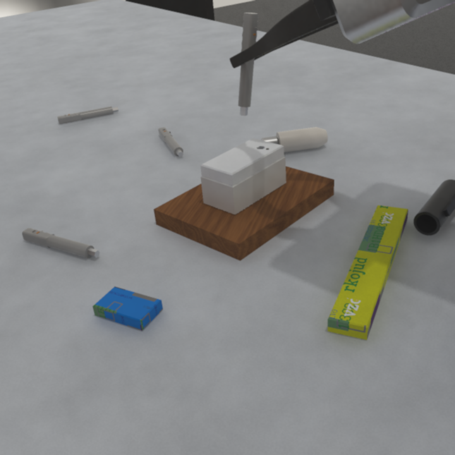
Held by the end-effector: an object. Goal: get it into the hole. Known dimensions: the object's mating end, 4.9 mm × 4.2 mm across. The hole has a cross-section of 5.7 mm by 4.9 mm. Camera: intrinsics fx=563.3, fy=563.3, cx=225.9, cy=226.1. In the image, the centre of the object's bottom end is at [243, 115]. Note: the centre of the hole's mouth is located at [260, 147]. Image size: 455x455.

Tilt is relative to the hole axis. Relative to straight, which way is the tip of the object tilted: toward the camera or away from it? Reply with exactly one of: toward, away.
toward
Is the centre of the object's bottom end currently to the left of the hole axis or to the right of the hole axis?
left
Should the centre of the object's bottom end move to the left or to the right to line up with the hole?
right
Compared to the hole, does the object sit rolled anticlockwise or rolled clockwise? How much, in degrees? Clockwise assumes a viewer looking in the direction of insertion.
Can't tell exactly from this view: somewhere between 19° clockwise and 41° anticlockwise. A closer look or another angle would help.
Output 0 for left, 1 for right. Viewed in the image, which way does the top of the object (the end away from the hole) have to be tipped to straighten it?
0
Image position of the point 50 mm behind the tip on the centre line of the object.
[249, 31]
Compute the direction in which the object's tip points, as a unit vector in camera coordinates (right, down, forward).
[-0.06, 0.90, 0.42]
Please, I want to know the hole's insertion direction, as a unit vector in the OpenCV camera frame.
[0.08, 0.86, 0.51]
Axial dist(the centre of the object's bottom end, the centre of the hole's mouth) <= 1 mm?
no
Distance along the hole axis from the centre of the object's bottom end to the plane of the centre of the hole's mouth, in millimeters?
23 mm
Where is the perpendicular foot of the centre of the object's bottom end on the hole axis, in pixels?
[259, 114]
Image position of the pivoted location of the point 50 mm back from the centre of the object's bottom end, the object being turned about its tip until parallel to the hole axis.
[238, 33]
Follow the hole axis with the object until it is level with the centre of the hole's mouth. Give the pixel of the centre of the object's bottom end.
[245, 148]
